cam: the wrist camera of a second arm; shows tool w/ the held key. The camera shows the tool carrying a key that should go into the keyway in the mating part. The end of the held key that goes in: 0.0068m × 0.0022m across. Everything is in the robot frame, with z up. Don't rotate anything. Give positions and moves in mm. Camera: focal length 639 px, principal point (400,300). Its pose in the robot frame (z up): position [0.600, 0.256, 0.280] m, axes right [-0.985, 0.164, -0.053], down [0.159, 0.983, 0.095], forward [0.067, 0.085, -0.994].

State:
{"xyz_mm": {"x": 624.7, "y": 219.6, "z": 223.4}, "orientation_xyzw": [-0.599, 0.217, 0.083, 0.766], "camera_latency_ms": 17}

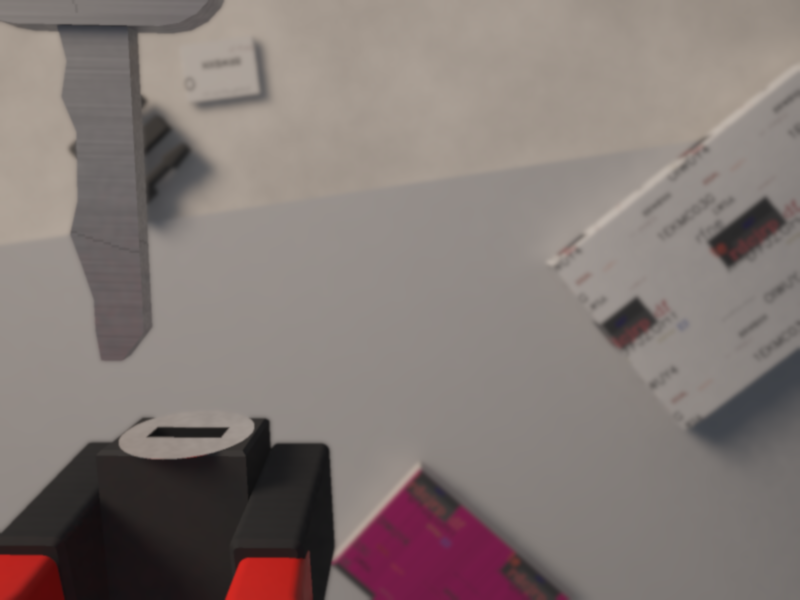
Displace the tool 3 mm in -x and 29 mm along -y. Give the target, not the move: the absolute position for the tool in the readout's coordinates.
{"x": 621.7, "y": 190.6, "z": 223.4}
